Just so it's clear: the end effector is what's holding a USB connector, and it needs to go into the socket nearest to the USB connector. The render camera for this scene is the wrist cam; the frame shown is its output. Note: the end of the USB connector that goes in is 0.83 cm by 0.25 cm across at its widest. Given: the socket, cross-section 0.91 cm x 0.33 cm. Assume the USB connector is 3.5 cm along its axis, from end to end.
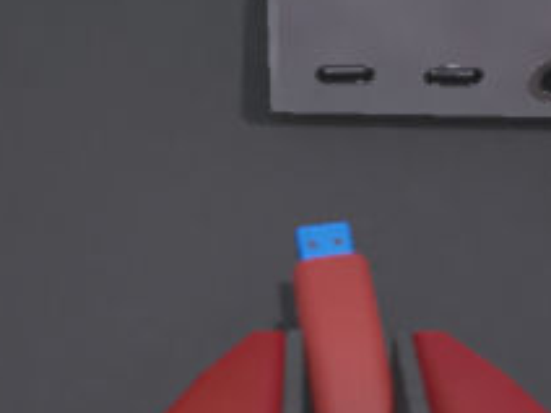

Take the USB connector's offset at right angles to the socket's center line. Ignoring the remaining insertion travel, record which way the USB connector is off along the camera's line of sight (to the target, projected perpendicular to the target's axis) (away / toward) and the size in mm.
Toward, 3.4 mm

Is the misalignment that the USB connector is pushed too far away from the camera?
No

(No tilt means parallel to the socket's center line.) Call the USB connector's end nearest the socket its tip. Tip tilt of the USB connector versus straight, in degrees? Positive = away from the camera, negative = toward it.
+3°

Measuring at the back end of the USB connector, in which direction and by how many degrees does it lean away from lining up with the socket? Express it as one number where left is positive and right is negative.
-8°

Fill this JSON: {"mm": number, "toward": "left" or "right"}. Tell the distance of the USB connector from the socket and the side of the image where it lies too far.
{"mm": 3.9, "toward": "left"}

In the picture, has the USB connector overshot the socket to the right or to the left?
It has overshot to the left.
